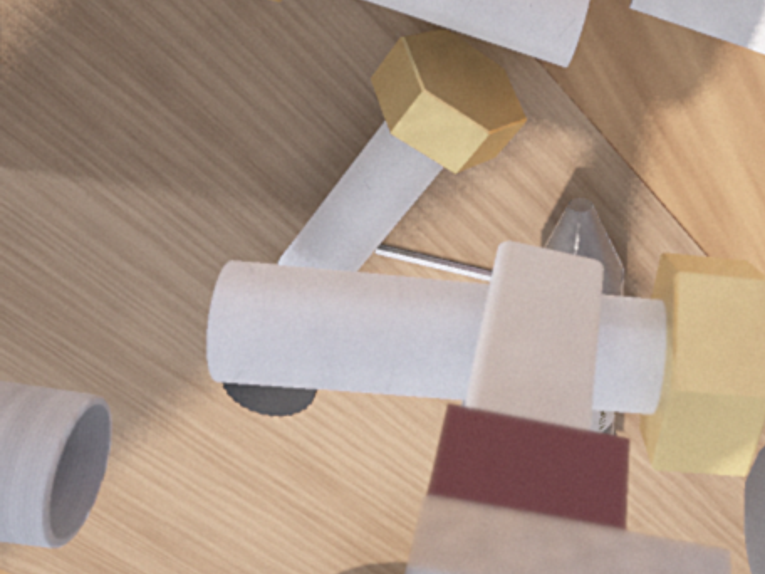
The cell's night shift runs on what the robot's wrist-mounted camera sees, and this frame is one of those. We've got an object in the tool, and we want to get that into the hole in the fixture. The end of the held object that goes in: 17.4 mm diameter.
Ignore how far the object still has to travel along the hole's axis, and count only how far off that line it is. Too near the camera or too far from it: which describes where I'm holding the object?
Too near the camera.
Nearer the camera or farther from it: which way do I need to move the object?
Farther from it.
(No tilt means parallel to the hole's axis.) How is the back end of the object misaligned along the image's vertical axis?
Tilted up
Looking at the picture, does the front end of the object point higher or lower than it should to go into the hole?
lower
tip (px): (225, 320)
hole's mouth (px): (81, 470)
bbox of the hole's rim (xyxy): [49, 404, 109, 539]
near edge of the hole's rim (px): (55, 472)
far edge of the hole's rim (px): (104, 469)
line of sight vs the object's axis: 76 degrees
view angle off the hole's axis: 72 degrees
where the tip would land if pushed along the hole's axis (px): (95, 299)
